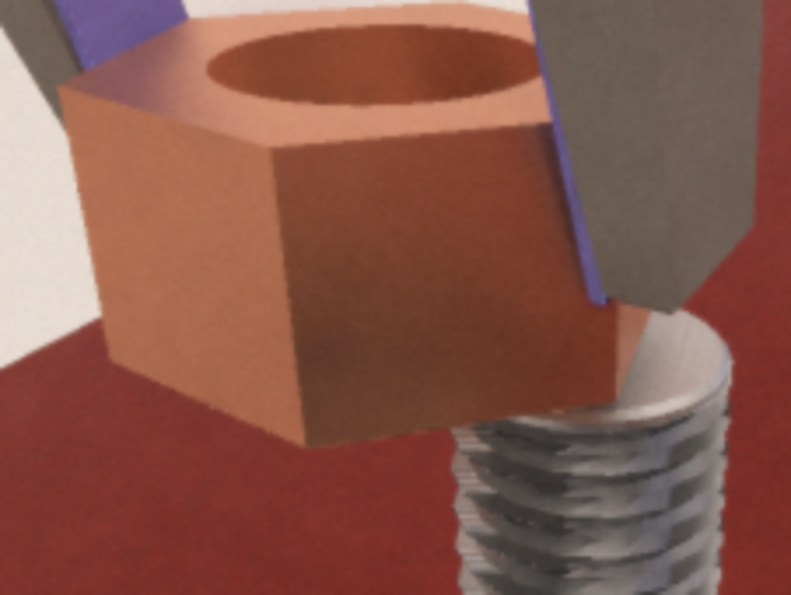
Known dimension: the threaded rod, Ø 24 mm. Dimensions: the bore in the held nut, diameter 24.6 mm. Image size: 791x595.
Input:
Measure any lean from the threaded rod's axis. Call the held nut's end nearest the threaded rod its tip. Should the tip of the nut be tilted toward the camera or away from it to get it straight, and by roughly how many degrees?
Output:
Away from the camera, 2.3°
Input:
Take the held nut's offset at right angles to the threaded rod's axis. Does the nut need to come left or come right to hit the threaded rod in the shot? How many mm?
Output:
Right, 14.9 mm
